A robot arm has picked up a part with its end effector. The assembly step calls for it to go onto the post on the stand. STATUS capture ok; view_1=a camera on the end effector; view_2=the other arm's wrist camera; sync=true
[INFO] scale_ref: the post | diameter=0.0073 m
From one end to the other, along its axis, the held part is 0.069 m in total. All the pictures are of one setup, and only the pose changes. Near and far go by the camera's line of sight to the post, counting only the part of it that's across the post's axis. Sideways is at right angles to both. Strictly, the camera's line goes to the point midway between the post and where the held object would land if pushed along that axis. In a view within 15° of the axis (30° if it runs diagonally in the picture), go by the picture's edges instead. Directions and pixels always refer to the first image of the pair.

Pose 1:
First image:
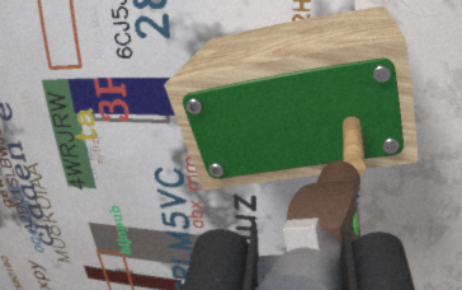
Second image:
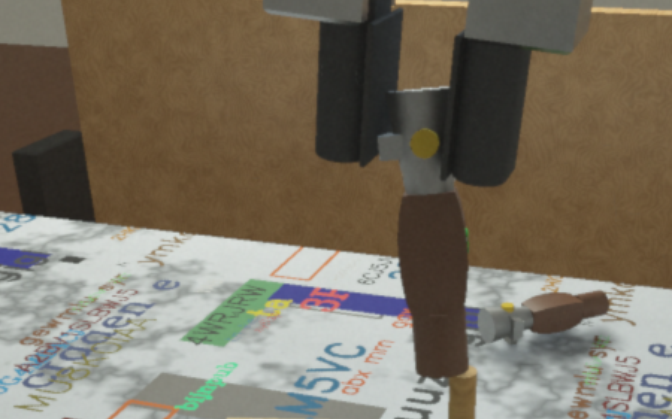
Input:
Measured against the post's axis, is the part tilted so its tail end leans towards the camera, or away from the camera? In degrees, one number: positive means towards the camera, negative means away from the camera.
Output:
11
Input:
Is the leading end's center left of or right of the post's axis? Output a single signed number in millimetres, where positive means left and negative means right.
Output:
5

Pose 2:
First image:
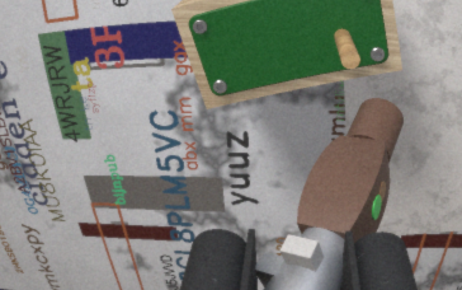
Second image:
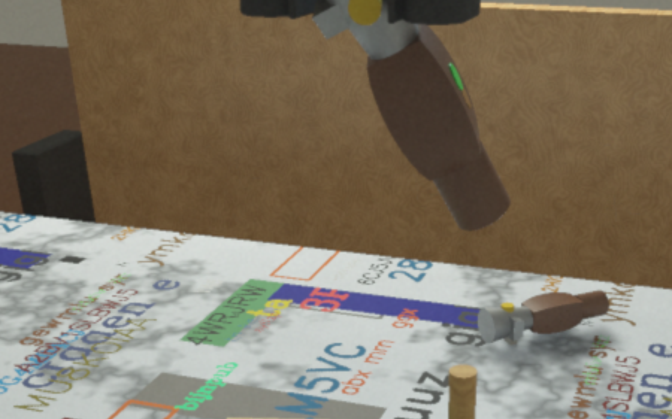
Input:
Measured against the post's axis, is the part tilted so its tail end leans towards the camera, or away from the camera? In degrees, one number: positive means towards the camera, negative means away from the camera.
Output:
-7
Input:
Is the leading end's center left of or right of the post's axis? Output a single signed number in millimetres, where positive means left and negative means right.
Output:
-3

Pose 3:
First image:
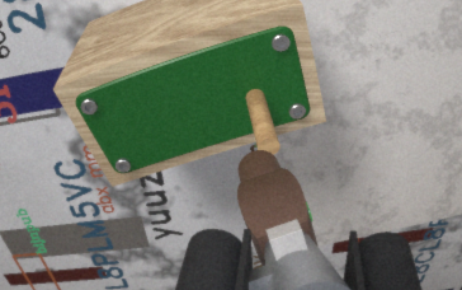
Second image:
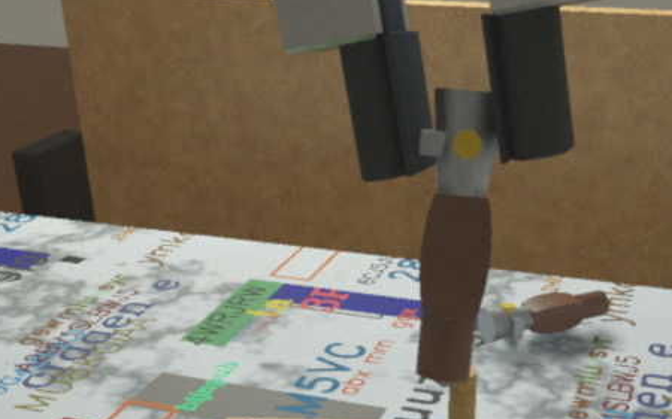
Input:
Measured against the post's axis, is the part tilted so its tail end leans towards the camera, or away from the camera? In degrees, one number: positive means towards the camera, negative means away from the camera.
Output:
14
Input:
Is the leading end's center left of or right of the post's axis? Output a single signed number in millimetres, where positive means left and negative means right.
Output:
5

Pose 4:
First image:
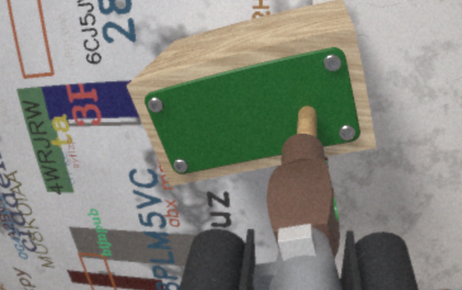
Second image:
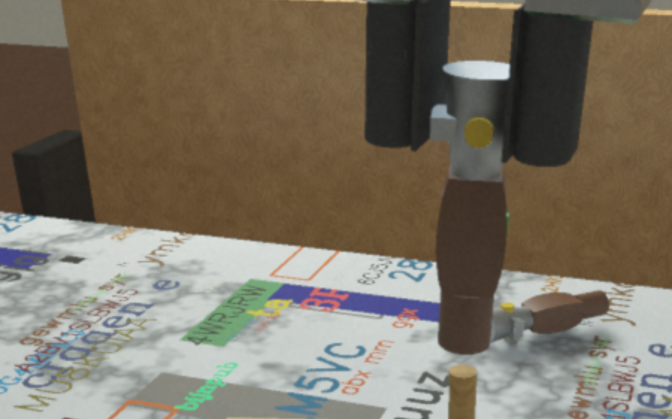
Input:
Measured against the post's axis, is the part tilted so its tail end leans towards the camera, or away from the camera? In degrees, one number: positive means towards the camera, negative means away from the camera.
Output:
0
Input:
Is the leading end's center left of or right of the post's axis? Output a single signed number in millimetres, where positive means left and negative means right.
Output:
1
